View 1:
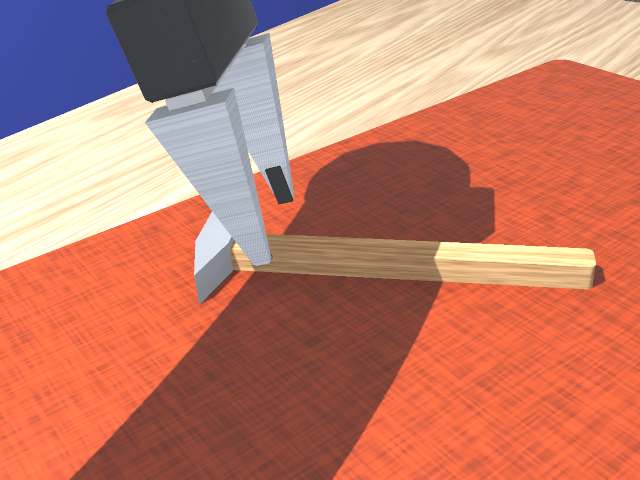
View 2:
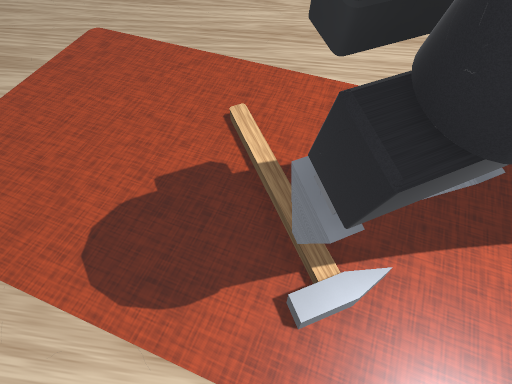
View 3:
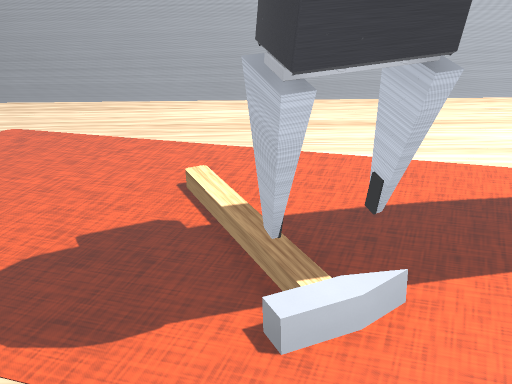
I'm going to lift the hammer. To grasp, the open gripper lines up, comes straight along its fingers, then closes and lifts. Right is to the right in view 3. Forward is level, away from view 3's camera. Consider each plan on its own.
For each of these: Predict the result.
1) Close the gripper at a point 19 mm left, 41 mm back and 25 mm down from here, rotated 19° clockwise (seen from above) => A finger hits the hammer on the way in.
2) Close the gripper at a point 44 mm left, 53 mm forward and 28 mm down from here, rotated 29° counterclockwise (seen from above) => It swings in the fingers, since they grip too far from its center of mass.
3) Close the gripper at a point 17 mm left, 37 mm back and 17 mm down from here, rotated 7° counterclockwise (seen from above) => It slips out as the fingers close.
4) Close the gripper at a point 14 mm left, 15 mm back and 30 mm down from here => It's held firmly, and lifts cleanly.
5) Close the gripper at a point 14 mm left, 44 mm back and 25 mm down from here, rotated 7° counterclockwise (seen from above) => A finger hits the hammer on the way in.
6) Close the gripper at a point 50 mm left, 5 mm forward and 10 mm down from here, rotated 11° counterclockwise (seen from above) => The fingers miss it, and close on air.
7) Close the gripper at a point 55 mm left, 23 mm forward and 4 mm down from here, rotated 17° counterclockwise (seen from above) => The fingers miss it, and close on air.
